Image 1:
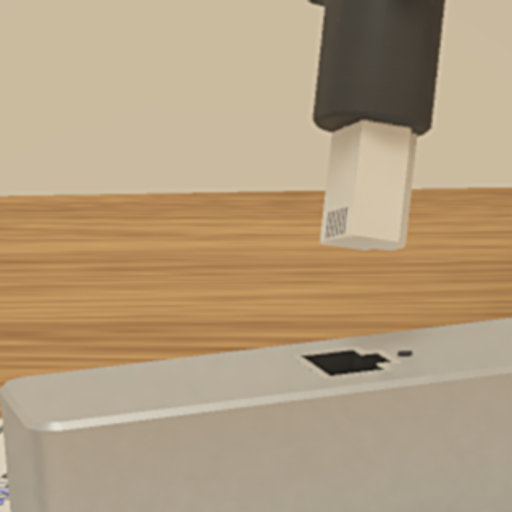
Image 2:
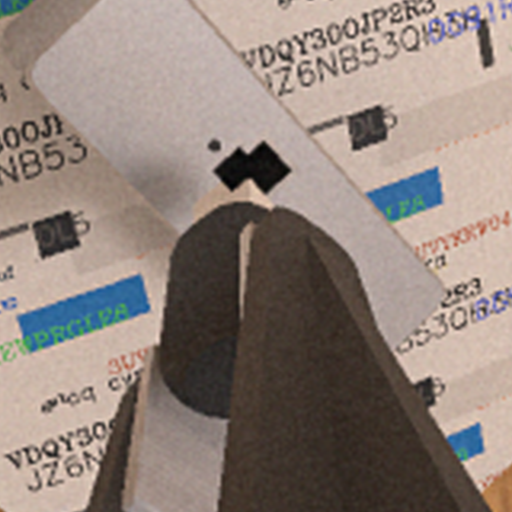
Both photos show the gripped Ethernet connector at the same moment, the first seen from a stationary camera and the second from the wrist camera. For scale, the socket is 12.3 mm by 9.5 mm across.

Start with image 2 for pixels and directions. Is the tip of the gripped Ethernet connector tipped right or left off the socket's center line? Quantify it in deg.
20 degrees right
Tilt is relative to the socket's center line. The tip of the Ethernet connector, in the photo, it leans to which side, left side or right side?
right
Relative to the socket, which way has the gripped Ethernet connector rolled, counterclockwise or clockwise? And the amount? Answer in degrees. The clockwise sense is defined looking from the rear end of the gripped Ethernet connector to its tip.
1 degree counterclockwise
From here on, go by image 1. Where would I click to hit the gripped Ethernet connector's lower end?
(358, 243)
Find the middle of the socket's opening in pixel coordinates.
(341, 362)
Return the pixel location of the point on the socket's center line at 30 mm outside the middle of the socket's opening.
(331, 128)
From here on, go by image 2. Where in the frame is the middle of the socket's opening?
(249, 182)
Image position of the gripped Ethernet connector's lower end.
(233, 220)
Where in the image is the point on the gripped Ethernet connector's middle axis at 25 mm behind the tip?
(233, 288)
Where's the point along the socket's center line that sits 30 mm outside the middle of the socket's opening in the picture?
(327, 253)
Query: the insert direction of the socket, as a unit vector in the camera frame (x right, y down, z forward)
[-0.34, -0.19, 0.92]
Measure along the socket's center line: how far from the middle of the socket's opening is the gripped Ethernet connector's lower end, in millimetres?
14.0 mm
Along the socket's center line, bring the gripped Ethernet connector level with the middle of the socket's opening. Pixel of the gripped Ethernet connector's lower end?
(202, 188)
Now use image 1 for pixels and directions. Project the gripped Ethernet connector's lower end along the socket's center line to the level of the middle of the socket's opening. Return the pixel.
(362, 349)
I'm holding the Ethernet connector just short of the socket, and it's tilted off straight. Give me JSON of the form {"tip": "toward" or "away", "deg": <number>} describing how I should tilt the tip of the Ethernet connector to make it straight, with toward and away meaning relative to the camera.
{"tip": "away", "deg": 18}
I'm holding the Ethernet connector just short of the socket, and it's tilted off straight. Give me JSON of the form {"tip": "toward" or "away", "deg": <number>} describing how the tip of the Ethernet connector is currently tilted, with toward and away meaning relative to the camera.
{"tip": "toward", "deg": 18}
